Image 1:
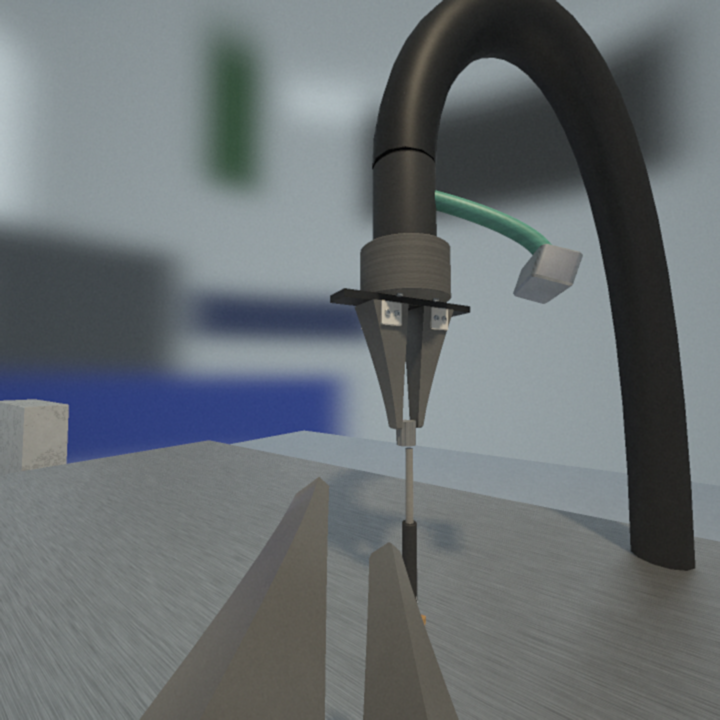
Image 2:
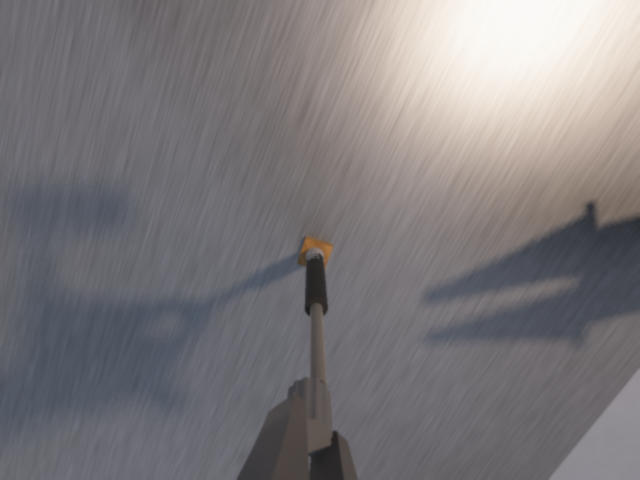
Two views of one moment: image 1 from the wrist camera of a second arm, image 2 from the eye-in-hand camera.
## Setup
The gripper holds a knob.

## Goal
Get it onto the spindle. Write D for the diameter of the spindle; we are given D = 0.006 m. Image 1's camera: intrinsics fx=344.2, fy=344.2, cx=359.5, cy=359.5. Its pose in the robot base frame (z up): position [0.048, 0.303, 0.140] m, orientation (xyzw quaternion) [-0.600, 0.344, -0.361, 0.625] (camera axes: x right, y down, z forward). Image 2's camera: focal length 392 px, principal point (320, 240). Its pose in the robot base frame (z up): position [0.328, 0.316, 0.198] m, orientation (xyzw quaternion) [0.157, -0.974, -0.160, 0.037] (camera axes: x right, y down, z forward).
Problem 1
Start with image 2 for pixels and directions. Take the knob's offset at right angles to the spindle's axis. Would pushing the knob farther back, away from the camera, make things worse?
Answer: Yes

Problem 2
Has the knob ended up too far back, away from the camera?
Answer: Yes

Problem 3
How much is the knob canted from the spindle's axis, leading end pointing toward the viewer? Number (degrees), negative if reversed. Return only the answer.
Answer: 0

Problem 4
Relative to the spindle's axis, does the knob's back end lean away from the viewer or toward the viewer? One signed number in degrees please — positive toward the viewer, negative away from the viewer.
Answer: 0
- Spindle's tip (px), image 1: (409, 448)
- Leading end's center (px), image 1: (406, 444)
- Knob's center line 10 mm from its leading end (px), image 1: (406, 431)
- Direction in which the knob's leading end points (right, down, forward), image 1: [0.00, 1.00, -0.06]
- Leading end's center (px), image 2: (308, 395)
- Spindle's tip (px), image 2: (318, 385)
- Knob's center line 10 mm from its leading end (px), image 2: (308, 416)
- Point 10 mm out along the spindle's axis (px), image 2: (319, 405)
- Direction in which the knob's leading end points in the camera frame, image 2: [-0.01, -0.33, 0.94]
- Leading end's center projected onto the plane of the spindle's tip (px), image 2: (308, 391)
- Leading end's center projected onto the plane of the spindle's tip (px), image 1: (406, 447)

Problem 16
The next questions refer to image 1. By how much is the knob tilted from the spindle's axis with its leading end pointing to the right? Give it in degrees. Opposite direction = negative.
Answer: 0

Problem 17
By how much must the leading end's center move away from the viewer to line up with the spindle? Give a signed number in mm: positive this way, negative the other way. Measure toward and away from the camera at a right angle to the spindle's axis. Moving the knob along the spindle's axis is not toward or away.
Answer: -4

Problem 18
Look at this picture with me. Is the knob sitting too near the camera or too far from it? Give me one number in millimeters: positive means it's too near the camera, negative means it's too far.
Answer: -4 mm
